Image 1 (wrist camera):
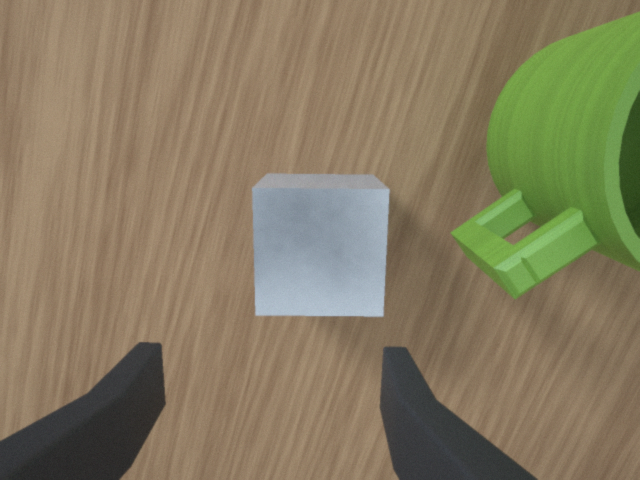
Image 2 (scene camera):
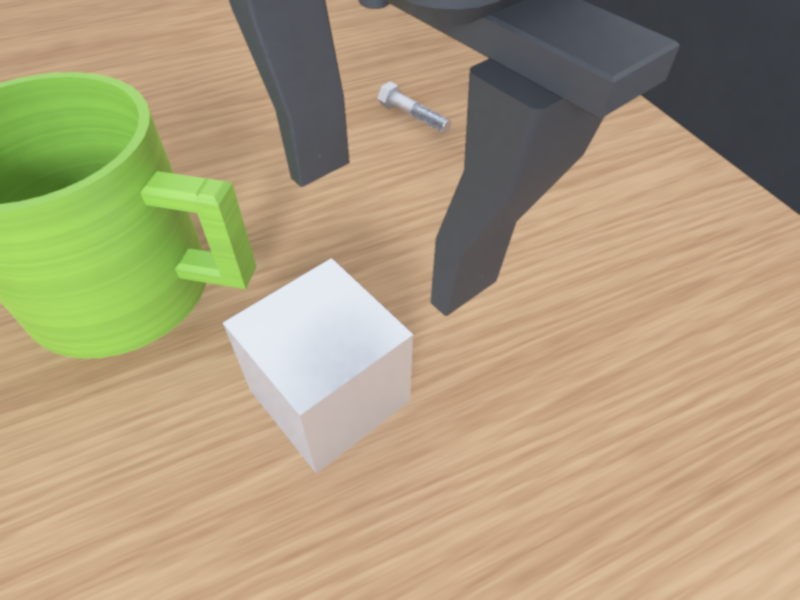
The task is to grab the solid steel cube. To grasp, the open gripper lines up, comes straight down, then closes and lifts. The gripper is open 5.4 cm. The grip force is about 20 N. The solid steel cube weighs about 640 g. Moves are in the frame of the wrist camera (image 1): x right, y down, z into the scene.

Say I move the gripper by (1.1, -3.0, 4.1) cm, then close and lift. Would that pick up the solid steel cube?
Yes.

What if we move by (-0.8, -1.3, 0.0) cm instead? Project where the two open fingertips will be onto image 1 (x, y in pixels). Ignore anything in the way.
(130, 321) and (348, 325)

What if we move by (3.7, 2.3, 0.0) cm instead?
(311, 469) and (528, 472)

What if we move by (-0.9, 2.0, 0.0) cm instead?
(126, 455) and (344, 458)

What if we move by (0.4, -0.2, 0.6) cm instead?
(186, 360) and (393, 364)

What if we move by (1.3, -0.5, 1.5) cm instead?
(226, 340) and (418, 344)

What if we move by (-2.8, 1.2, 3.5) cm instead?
(117, 378) and (282, 381)

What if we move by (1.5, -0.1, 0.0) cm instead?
(225, 371) and (442, 375)
